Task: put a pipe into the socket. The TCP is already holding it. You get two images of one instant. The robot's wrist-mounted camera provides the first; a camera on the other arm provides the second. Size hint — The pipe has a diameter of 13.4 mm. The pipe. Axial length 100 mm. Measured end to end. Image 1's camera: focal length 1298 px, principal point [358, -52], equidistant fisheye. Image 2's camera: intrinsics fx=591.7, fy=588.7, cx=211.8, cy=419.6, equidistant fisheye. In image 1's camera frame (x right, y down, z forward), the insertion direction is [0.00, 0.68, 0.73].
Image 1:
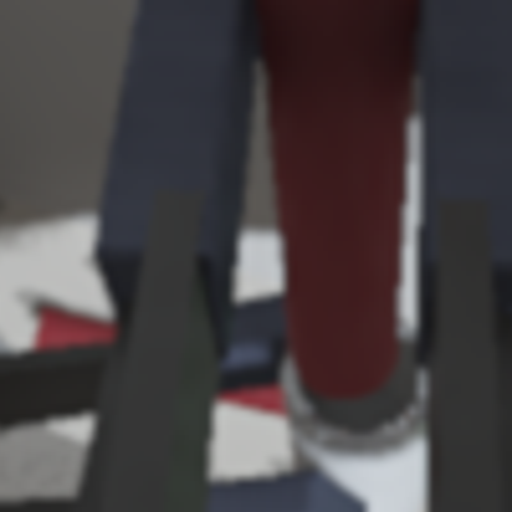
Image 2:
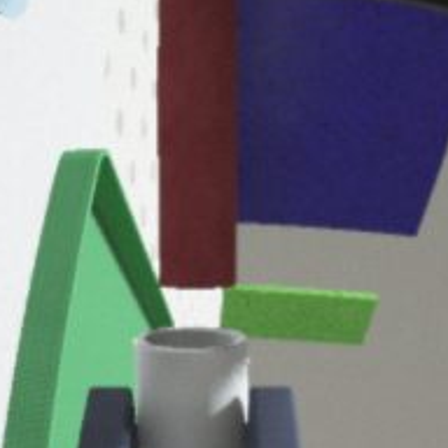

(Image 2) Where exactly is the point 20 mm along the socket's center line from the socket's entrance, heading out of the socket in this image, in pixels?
[190, 225]
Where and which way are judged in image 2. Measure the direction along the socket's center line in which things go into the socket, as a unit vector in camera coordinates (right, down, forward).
[0.00, 0.94, 0.35]
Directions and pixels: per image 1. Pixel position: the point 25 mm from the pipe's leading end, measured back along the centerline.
[342, 250]
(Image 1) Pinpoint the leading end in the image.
[344, 350]
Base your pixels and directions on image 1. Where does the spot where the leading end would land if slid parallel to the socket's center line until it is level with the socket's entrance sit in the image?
[344, 382]
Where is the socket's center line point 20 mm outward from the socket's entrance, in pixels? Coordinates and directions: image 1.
[361, 304]
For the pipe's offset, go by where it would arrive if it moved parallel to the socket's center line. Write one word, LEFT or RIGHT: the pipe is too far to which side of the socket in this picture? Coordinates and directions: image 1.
LEFT
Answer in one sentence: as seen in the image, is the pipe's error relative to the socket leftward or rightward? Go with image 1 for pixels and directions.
Its error is leftward.
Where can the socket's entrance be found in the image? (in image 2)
[191, 337]
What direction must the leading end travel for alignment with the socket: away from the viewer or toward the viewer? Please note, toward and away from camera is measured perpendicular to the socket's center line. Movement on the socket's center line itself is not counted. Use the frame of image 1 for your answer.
Away
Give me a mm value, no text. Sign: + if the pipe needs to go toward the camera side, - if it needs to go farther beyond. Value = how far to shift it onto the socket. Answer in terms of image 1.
-1.2
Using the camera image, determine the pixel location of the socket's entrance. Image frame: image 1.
[361, 374]
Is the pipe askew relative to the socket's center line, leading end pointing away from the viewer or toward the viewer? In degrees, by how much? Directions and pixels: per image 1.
0 degrees
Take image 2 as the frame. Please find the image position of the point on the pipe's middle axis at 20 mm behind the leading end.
[196, 169]
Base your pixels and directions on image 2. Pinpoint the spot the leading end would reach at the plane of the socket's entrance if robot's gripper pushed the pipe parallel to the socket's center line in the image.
[197, 339]
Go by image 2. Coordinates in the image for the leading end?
[197, 284]
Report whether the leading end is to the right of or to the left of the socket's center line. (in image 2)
Right
